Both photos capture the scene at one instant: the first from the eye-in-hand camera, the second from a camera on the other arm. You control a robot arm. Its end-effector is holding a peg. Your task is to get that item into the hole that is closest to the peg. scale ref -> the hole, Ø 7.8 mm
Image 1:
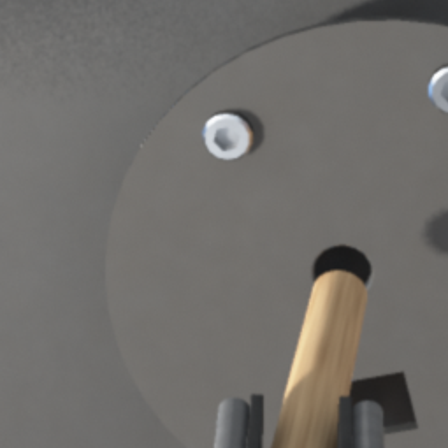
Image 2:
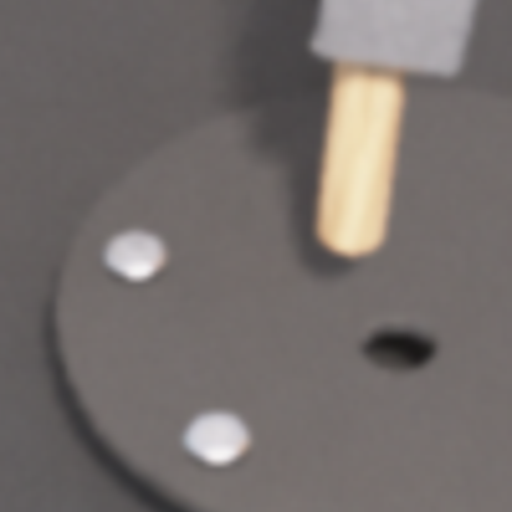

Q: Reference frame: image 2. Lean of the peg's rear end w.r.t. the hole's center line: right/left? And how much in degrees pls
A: Right, 4.0°
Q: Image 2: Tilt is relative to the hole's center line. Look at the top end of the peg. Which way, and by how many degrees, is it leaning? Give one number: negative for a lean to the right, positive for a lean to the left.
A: -4.0°
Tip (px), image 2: (350, 229)
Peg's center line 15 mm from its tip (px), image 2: (365, 113)
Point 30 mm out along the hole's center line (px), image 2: (411, 103)
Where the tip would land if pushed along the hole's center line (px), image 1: (345, 235)
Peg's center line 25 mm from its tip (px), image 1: (308, 435)
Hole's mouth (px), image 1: (342, 272)
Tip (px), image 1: (340, 294)
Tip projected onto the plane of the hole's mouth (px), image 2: (346, 343)
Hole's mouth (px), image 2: (398, 344)
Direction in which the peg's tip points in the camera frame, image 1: [0.13, -0.34, 0.93]
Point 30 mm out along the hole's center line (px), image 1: (331, 410)
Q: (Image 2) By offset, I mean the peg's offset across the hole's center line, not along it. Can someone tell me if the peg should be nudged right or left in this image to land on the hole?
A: It should be nudged right.
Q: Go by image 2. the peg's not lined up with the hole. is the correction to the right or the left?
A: to the right
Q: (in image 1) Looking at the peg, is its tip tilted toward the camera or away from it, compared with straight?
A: toward
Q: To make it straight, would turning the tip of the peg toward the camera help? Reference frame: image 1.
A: No
